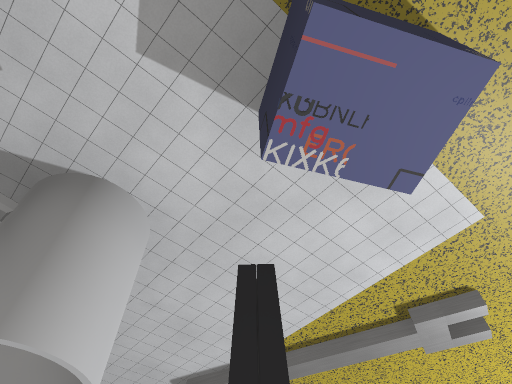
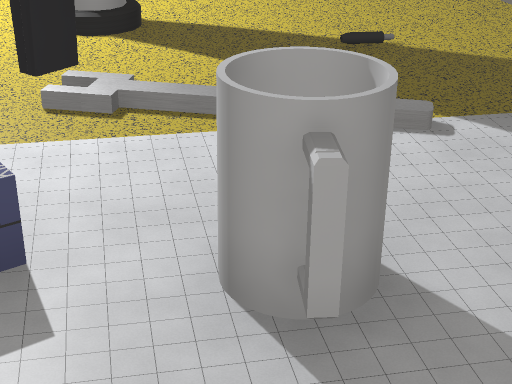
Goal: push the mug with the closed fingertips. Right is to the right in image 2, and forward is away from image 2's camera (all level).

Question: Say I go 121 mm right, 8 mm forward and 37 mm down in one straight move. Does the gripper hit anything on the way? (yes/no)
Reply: yes
